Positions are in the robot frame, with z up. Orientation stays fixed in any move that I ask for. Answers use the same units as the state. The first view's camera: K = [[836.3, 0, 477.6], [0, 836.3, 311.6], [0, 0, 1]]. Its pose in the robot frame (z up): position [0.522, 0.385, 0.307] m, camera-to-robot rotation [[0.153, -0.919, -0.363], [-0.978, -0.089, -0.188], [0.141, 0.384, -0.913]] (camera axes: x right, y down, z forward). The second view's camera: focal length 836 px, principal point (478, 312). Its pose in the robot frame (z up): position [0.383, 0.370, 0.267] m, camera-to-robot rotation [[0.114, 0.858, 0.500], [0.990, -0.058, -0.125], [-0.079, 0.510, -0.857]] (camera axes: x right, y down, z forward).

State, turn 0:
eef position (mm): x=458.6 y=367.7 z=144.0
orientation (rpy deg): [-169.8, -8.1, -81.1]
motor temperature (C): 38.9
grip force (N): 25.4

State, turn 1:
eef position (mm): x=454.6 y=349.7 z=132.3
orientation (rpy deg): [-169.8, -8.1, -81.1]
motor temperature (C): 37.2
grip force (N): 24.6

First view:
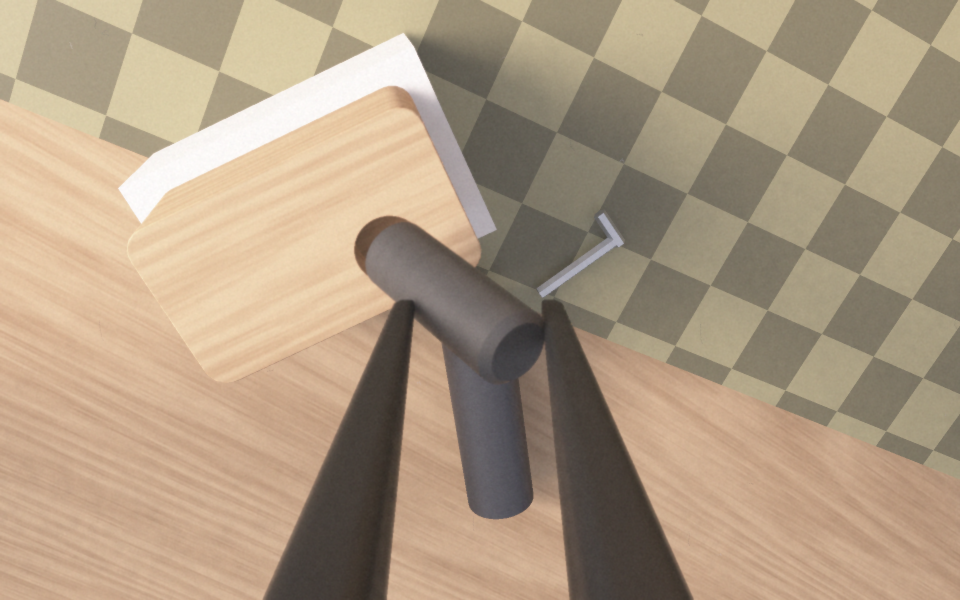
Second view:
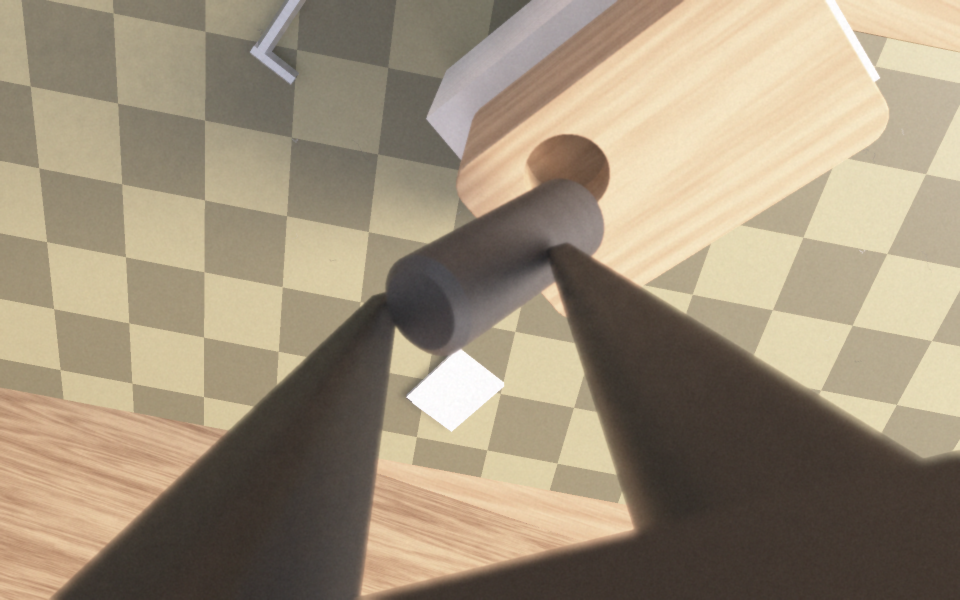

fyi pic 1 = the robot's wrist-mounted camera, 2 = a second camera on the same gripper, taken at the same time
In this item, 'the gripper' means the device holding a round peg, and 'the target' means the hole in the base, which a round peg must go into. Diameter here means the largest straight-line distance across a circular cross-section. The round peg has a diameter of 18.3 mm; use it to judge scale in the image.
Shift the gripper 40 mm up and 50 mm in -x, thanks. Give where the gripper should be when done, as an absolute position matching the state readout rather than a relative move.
x=404.6 y=349.7 z=172.3

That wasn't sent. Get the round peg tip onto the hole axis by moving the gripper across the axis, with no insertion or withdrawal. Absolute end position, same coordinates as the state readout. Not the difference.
x=450.5 y=349.5 z=132.3
